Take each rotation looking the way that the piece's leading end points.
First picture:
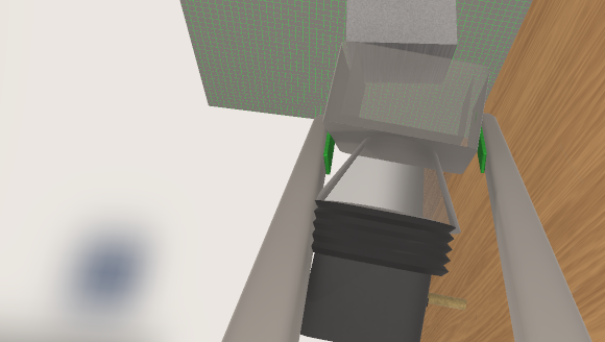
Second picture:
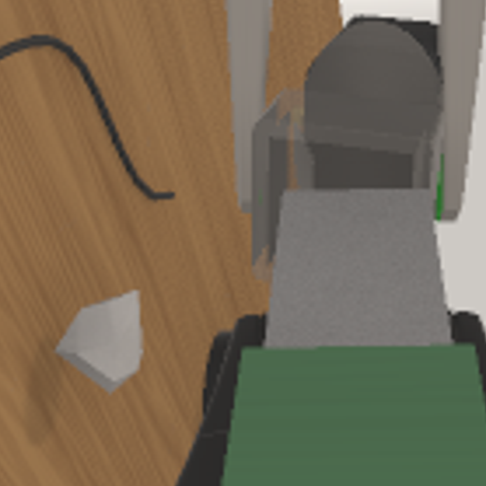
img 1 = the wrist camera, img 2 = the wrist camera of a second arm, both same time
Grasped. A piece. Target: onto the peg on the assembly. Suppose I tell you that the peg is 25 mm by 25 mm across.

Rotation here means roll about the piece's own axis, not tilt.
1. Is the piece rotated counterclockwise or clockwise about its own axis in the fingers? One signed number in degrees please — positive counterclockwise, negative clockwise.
0
